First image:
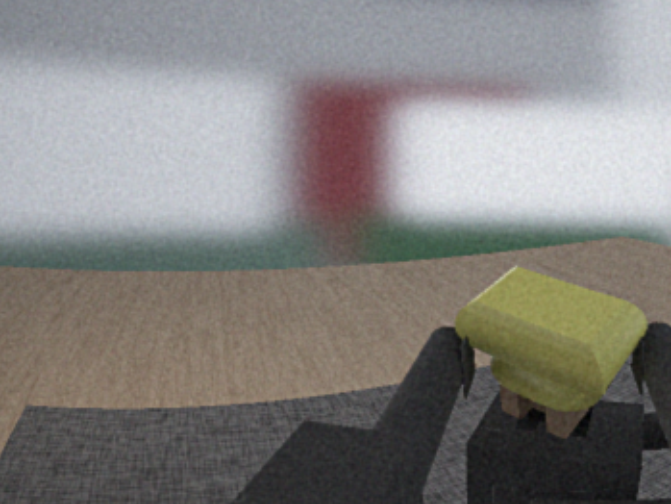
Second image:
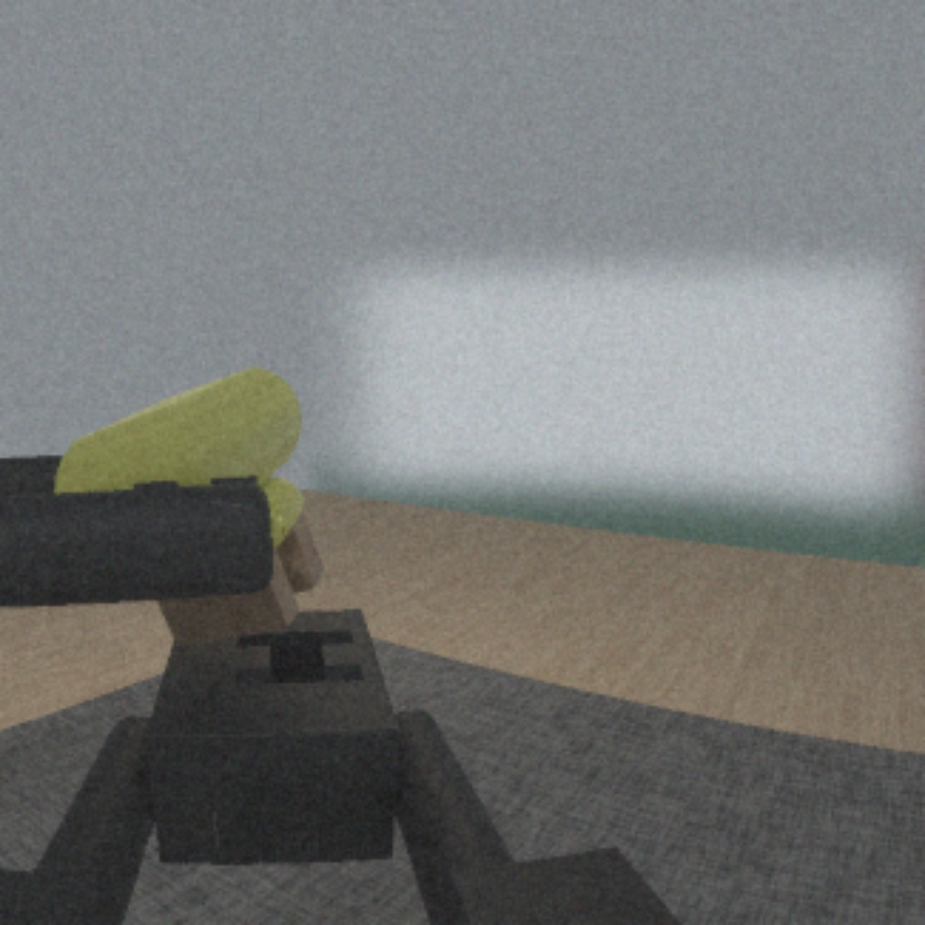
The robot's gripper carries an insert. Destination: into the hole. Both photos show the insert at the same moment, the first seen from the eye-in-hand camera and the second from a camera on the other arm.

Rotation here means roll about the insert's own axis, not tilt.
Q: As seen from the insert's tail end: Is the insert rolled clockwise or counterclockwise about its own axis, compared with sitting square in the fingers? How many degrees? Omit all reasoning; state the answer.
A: clockwise, 32°

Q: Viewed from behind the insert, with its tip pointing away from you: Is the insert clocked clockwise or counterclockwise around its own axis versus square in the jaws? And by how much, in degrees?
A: clockwise, 32°

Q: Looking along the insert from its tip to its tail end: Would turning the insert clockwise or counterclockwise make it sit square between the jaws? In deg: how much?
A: clockwise, 32°

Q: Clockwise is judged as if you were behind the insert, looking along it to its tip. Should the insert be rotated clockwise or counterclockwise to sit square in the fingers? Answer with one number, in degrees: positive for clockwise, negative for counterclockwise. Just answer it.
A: -32
